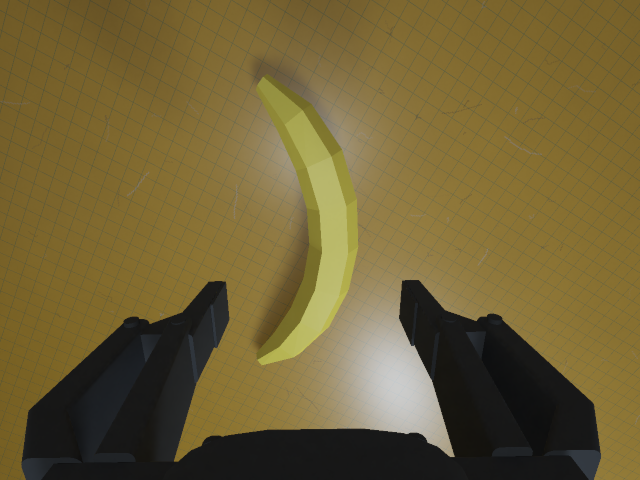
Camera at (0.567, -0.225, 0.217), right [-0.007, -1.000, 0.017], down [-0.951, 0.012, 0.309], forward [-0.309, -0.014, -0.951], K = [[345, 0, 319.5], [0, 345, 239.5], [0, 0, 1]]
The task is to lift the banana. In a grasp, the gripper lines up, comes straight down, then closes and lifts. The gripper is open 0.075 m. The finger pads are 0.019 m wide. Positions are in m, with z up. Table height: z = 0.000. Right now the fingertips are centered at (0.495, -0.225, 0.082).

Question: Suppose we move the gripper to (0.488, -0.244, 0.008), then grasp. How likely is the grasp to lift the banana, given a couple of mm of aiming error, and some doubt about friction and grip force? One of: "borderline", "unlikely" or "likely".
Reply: likely

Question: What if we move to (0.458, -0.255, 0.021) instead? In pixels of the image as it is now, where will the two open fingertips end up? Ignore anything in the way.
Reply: (303, 308) and (421, 307)

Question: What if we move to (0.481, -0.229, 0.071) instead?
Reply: (244, 317) and (401, 315)

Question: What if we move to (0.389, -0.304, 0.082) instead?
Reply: (396, 478) and (535, 476)

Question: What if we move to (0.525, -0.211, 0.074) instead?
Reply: (195, 231) and (369, 230)

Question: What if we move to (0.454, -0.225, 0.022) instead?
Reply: (256, 314) and (373, 313)

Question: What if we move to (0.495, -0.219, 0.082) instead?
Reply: (214, 301) and (386, 299)

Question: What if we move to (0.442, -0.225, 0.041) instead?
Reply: (252, 347) and (378, 346)
